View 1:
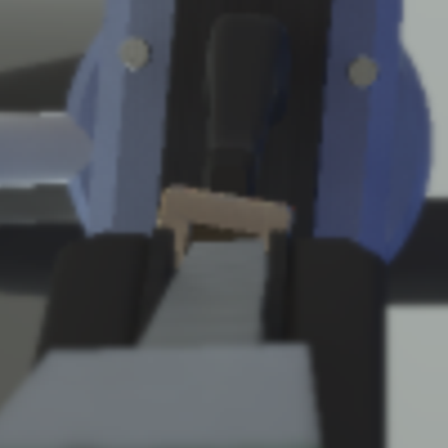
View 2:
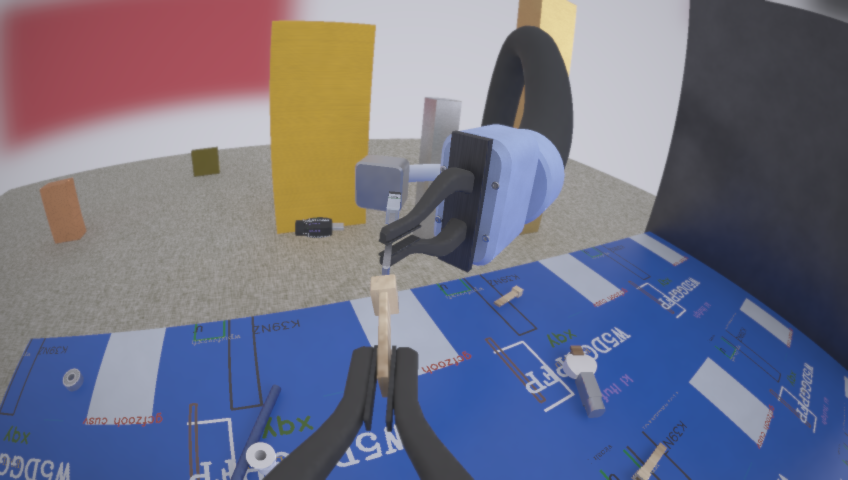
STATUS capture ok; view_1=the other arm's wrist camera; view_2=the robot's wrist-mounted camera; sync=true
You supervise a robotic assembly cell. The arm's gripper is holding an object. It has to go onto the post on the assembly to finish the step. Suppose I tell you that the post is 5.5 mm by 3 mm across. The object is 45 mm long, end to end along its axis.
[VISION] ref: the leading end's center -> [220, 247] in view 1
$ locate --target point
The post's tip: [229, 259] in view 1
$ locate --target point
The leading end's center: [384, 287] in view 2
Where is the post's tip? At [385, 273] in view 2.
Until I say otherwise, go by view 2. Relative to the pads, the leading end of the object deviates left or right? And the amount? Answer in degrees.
Left, 5 degrees
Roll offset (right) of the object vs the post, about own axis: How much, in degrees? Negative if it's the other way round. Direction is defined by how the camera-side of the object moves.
-12
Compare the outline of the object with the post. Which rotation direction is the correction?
Clockwise
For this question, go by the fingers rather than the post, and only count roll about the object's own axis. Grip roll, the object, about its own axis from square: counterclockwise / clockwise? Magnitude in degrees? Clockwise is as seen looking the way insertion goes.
Counterclockwise, 5 degrees
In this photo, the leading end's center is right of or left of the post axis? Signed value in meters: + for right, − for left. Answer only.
+0.0004
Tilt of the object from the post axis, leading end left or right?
Left
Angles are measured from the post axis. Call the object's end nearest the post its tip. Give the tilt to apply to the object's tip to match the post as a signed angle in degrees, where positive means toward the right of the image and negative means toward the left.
+3°
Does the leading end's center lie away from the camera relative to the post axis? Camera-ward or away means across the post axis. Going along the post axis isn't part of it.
No
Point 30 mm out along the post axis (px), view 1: [239, 221]
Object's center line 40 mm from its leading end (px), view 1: [234, 227]
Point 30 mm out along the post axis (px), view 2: [380, 322]
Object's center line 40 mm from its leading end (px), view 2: [384, 372]
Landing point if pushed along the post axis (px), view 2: [386, 270]
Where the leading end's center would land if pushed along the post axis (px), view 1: [215, 265]
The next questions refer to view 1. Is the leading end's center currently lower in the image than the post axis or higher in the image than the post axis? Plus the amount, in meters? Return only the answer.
Lower, 0.0005 m
